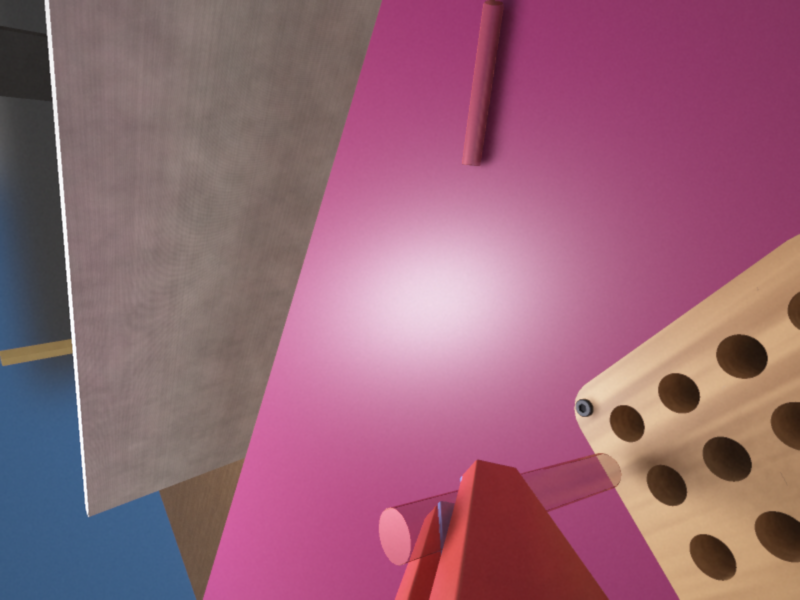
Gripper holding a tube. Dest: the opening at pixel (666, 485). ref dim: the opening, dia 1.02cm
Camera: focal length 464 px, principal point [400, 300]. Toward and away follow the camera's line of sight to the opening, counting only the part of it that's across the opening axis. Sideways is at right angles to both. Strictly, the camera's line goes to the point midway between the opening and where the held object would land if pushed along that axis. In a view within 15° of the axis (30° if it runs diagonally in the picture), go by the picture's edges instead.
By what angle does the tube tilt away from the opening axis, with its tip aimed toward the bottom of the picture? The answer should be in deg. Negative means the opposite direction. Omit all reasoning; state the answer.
1

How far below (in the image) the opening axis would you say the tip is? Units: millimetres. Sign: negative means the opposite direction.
-8.2

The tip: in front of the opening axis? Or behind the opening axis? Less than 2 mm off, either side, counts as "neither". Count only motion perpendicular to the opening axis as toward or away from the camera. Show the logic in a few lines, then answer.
Tip at [606, 470], opening at [666, 485]
Gap along the axis ≈ 7.2 mm
Pushed straight in, it lands at [621, 465]
Its miss has a component of 29.8 px away from the viewer
Scale that way ≈ 3.26 px/mm
Offset = 29.8 / 3.26 = 9.1 mm
Answer: Behind

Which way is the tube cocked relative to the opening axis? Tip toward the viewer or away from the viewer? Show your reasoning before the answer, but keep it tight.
If it were straight, the tube would be seen about 37° from end-on
It's seen about 32° from end-on
Its tail end leans 37 - 32 = 5° toward the viewer, so its tip points away from the viewer
Answer: Away
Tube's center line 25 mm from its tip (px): [551, 487]
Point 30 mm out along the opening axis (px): [596, 514]
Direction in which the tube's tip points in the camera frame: [0.79, 0.06, 0.61]
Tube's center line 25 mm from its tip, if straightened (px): [545, 491]
